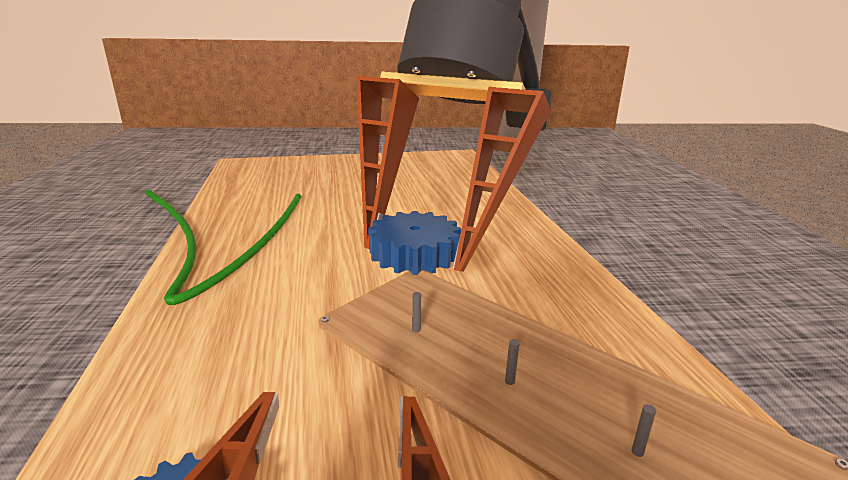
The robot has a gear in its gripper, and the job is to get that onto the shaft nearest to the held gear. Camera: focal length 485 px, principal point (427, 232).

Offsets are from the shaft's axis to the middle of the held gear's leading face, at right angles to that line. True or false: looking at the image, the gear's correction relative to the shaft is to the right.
True
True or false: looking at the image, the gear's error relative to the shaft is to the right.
False
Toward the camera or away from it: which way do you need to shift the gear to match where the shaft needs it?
Away
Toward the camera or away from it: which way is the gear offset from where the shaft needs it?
Toward
